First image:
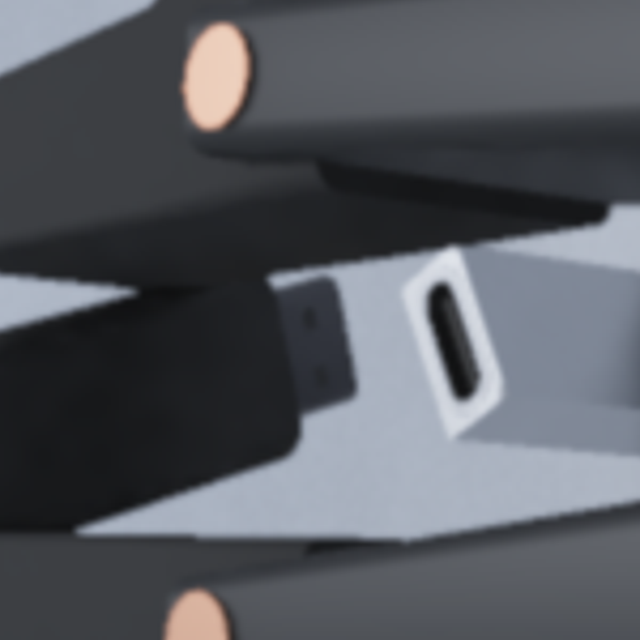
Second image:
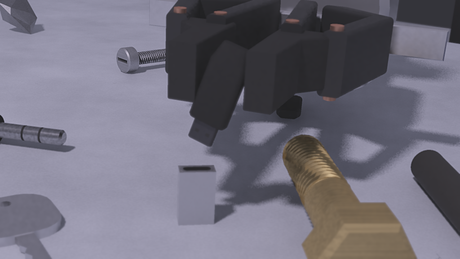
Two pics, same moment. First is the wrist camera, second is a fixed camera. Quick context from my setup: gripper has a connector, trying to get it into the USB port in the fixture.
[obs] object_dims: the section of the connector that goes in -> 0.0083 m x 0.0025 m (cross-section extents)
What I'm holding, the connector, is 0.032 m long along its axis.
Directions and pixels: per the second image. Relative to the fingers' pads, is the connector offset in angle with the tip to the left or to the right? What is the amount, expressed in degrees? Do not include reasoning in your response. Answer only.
left, 17°

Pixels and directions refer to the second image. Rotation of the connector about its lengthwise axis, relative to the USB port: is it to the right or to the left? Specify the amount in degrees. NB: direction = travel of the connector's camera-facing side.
left, 28°

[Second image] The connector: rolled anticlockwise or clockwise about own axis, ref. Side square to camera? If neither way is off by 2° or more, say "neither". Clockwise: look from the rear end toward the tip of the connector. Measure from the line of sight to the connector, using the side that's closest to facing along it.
clockwise

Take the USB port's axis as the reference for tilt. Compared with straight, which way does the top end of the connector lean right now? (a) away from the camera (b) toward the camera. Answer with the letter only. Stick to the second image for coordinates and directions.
b

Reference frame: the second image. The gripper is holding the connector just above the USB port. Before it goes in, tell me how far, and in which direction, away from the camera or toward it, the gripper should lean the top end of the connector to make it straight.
2 degrees, away from the camera

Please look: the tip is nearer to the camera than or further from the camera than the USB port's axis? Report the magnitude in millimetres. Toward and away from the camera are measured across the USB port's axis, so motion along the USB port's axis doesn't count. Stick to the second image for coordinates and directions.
nearer, 0.3 mm

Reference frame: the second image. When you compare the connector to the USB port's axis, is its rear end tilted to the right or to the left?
right

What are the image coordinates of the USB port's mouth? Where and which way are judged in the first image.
[452, 341]

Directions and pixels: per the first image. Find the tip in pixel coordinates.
[338, 337]

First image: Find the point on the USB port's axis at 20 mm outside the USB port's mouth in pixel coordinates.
[207, 311]

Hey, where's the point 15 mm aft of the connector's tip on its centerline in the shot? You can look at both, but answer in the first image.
[164, 391]

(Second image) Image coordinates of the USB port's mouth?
[196, 168]

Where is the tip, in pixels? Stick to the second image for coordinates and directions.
[199, 141]

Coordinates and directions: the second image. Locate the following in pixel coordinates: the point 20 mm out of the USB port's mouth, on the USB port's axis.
[199, 108]

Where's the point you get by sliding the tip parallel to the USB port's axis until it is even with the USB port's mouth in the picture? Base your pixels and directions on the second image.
[198, 169]

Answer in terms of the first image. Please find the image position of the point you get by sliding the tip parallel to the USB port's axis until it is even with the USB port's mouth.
[450, 350]

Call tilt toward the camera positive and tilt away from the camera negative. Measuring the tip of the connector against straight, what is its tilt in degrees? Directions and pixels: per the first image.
-7°

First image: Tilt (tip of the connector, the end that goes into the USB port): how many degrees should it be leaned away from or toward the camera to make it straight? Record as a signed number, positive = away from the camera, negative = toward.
-7°
